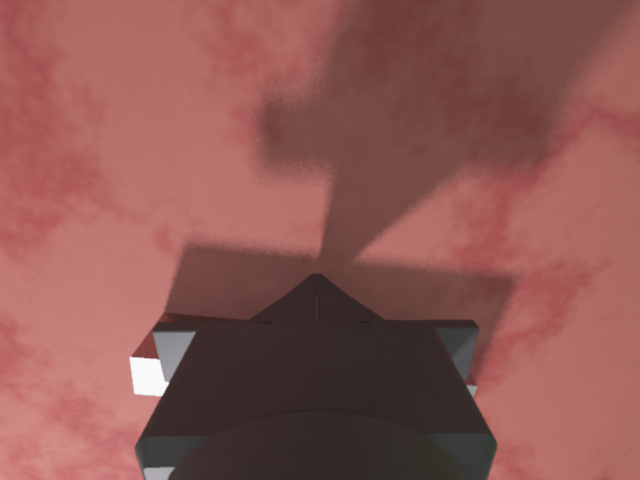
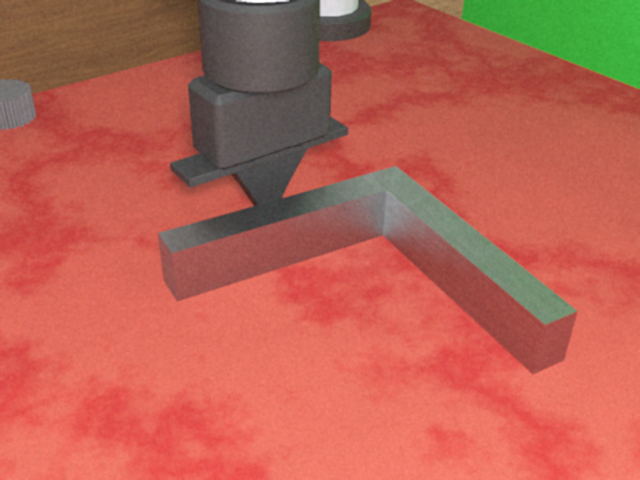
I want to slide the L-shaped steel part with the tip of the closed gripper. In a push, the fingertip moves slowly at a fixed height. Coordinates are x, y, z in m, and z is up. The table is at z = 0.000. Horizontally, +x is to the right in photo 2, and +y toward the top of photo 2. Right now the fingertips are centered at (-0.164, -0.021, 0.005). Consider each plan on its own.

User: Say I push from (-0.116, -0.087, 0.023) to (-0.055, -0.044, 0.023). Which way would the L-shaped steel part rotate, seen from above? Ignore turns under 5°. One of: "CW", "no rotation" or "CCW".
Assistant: no rotation

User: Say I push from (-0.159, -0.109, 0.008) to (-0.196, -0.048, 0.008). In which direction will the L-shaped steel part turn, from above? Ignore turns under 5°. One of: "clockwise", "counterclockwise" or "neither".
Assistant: clockwise

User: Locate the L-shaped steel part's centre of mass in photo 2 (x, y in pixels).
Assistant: (372, 247)
